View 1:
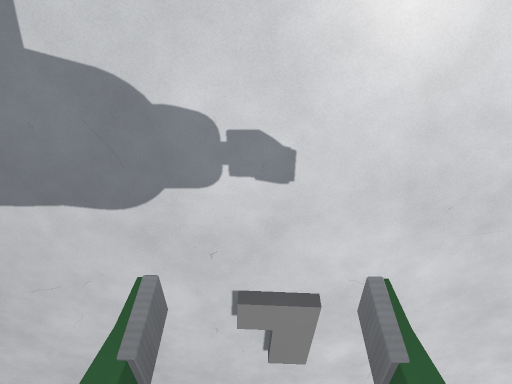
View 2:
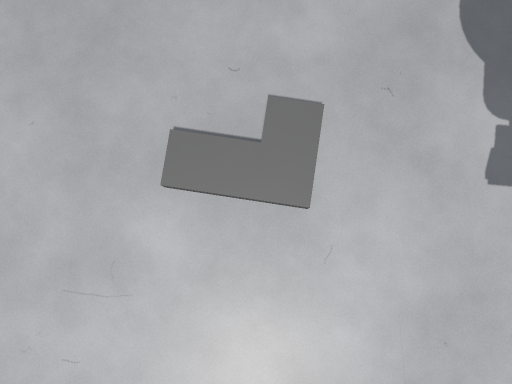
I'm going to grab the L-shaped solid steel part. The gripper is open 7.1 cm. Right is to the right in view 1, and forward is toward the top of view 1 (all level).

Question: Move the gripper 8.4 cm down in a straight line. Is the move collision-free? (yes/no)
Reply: no
